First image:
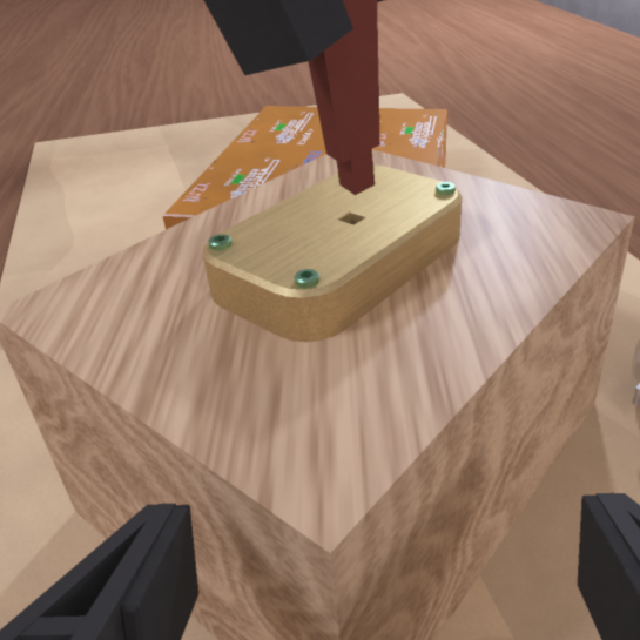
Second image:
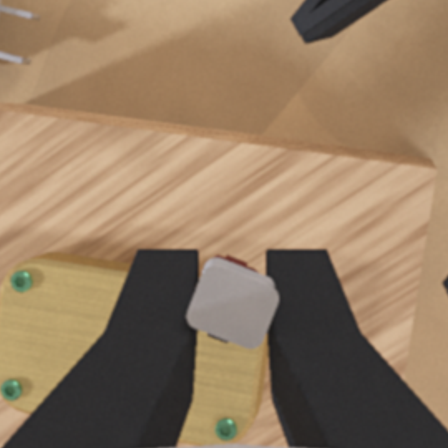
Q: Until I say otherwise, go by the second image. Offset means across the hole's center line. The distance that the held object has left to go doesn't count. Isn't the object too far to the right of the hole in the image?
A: Yes
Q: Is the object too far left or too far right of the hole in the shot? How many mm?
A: Right, 29.1 mm
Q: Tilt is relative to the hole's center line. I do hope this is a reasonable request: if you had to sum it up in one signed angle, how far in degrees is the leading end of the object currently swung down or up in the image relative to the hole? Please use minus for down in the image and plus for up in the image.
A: -3°
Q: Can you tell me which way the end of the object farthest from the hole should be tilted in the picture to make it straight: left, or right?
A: Left
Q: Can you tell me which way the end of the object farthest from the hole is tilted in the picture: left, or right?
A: Right
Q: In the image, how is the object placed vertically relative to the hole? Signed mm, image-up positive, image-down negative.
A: +20.5 mm
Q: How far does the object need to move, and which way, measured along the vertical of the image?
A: 20.5 mm toward the bottom
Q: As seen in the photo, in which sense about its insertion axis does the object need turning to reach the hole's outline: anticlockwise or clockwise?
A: anticlockwise
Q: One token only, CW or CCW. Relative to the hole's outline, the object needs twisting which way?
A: CCW
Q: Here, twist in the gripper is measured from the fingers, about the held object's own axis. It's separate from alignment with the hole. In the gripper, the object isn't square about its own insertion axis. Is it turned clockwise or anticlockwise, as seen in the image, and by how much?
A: clockwise, 21°
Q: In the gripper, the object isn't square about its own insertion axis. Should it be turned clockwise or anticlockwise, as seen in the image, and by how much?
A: anticlockwise, 21°
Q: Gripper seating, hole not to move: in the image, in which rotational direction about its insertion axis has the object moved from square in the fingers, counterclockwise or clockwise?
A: Clockwise
